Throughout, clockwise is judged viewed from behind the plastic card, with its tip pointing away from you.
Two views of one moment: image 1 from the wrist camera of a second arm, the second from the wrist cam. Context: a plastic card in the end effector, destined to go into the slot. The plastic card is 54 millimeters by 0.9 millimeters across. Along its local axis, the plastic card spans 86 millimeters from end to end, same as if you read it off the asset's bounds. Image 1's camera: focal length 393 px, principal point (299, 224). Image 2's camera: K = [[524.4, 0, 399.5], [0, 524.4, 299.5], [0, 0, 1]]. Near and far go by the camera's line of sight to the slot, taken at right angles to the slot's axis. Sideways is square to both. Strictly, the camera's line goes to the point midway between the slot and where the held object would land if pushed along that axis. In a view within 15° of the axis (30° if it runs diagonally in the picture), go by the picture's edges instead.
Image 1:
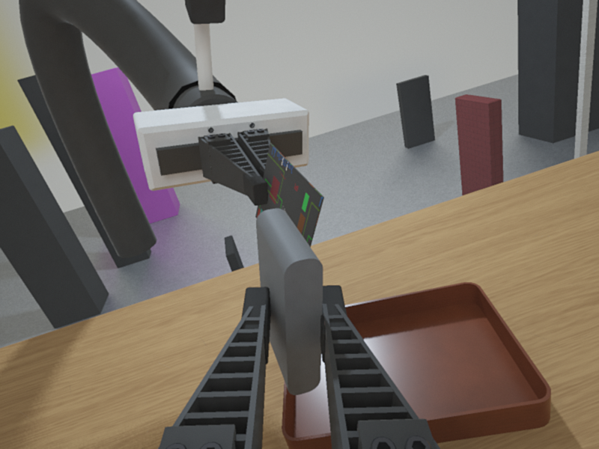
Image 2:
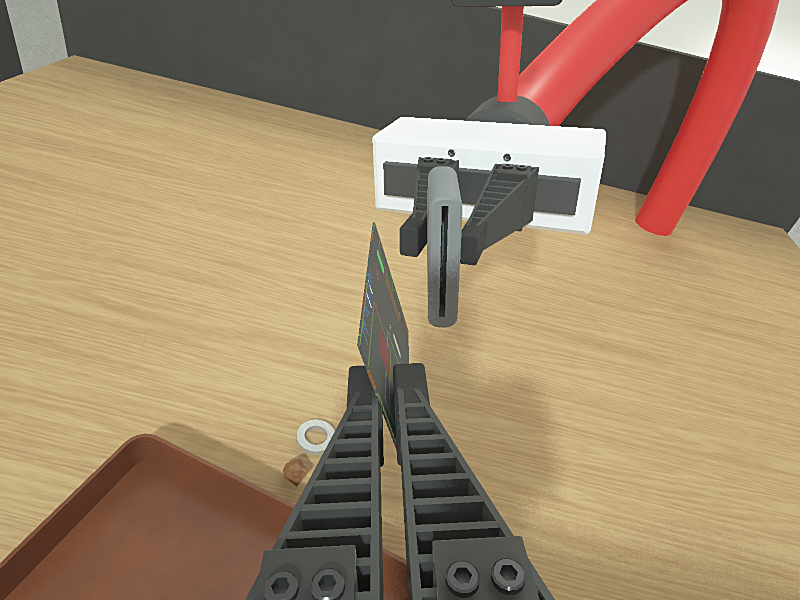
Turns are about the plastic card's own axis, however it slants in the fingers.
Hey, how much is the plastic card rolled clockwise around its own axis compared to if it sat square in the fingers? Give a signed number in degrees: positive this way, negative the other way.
-14
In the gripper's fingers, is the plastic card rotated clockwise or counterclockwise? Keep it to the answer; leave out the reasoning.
counterclockwise
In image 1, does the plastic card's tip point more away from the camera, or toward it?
toward
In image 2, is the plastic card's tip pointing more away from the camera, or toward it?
away
